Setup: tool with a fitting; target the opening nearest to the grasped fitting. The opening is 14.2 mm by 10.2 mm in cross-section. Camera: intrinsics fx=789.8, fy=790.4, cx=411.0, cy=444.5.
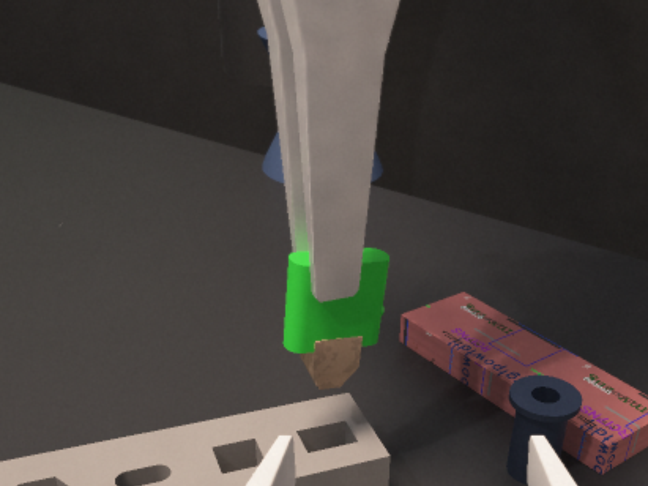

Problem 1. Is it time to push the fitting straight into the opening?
No. Swing the fitting's top 6° left, pivoting on its tip. Turn it 3° clockwise, as seen from its top. Then guide it straight in.
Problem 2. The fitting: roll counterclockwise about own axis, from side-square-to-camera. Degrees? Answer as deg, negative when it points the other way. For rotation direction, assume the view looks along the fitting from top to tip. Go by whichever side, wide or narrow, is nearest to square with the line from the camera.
26
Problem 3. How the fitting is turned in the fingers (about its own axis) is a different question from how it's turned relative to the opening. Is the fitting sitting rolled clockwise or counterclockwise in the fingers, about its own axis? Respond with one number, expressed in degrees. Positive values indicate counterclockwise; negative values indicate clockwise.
0
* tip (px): (327, 384)
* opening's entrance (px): (327, 436)
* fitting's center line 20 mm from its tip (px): (334, 314)
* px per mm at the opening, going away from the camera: 2.3
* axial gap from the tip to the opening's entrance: 17 mm
